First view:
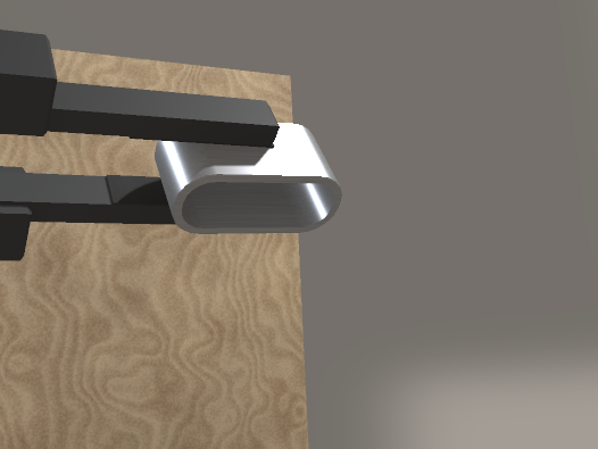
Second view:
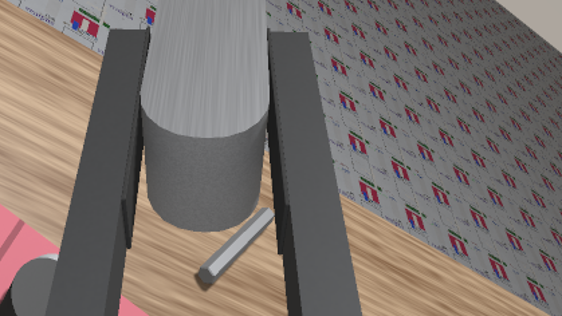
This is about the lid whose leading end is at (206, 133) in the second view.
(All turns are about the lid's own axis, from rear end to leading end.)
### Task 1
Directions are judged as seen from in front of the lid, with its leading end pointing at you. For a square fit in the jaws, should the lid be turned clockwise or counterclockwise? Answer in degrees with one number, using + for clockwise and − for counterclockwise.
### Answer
2
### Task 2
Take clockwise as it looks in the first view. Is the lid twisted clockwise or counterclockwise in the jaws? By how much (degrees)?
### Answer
counterclockwise, 2 deg
